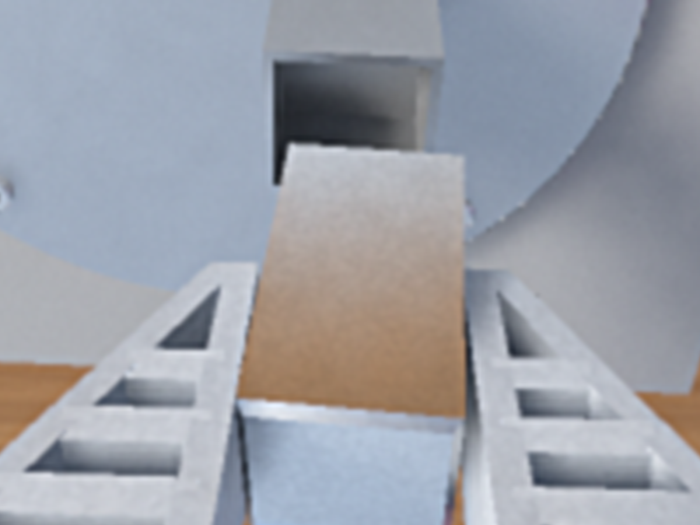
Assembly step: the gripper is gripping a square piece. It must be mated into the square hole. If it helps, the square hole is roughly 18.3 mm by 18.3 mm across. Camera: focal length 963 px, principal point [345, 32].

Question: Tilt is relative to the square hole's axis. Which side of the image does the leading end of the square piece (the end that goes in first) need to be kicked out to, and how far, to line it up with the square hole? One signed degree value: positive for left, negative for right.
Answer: 4°

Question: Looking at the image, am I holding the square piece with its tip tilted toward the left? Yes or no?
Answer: No

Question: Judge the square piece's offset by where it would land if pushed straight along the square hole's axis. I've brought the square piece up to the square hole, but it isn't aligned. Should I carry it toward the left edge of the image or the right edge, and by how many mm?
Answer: The left edge, 3.1 mm

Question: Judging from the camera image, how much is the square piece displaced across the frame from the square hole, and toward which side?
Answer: 3.1 mm toward the right

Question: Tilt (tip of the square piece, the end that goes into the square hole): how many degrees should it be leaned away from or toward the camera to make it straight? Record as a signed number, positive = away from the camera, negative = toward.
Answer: 4°

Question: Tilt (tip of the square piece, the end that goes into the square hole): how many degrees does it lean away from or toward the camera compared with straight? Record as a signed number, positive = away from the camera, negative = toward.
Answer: -4°

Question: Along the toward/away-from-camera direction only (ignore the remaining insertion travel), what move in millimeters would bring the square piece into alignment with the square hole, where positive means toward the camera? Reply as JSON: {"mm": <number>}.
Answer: {"mm": 1.3}

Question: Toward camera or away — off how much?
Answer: 1.3 mm away from the camera.
